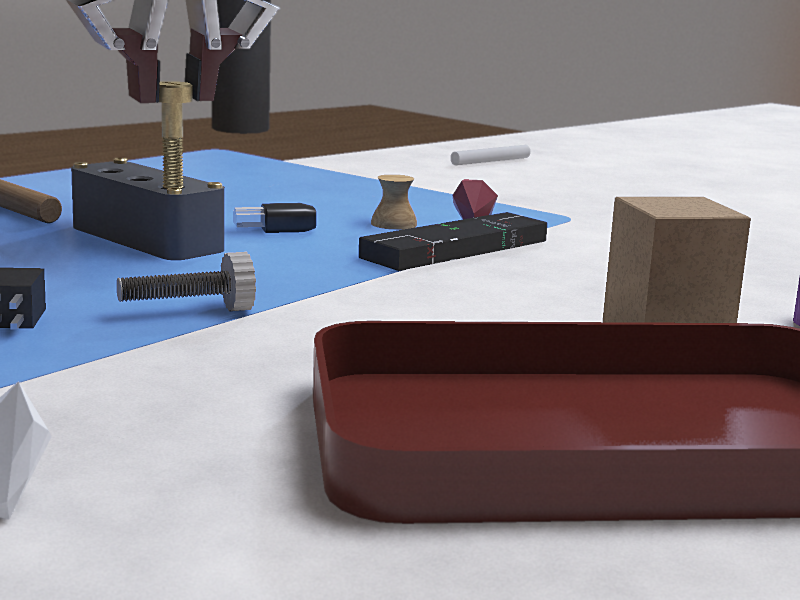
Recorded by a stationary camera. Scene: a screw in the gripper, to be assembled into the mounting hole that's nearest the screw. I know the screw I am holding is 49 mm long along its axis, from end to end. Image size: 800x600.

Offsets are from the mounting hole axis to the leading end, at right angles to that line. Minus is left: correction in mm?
-0.9 mm
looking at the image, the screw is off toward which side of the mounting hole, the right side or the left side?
the right side
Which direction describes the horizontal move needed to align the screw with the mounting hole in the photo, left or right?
Left
